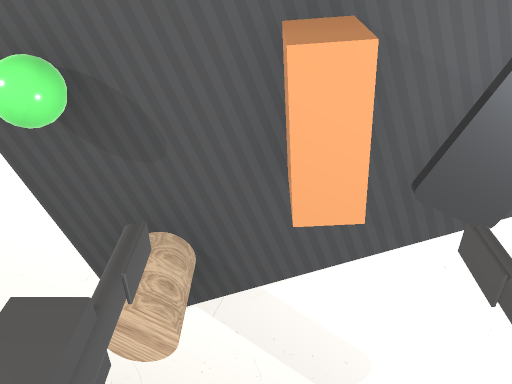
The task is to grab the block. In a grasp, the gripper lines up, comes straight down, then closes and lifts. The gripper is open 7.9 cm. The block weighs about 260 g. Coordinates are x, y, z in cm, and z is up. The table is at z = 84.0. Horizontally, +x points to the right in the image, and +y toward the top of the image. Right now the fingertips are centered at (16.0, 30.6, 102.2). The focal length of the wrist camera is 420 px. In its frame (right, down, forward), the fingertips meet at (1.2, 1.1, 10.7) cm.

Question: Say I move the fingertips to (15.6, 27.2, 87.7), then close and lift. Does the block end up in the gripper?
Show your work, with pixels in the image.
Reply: Open fingertips: (207, 130) and (341, 130)
Their height above the table: 3.7 cm
Way in: a finger hits the block at (349, 142).
Answer: No

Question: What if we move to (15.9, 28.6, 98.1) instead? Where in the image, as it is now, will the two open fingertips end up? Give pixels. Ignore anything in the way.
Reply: (180, 209) and (399, 210)

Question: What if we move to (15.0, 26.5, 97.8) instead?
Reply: (162, 248) and (363, 249)

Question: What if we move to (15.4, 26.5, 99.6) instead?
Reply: (165, 281) and (385, 282)

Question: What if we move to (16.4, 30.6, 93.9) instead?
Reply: (203, 114) and (391, 114)

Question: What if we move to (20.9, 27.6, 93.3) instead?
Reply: (305, 169) and (474, 170)

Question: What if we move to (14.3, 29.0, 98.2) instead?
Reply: (132, 200) and (355, 201)

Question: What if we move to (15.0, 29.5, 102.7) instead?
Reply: (113, 282) and (419, 284)
